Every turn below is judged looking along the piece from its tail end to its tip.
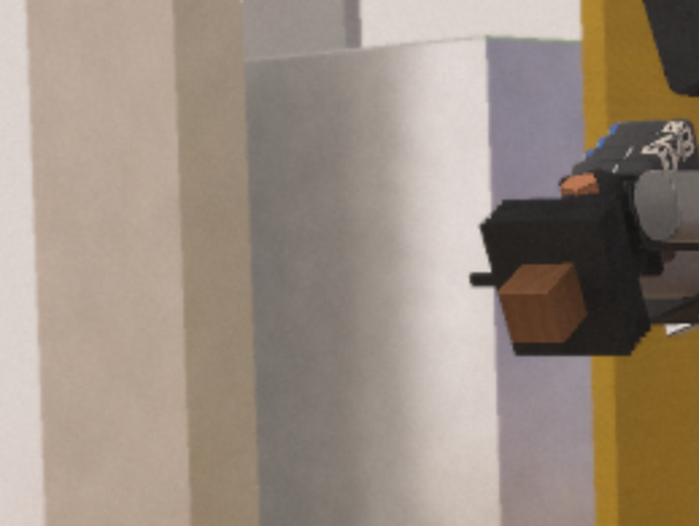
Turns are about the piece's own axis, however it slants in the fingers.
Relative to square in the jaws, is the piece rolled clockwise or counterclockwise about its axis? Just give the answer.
counterclockwise
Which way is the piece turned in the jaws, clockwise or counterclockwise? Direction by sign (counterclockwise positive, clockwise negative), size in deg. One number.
21
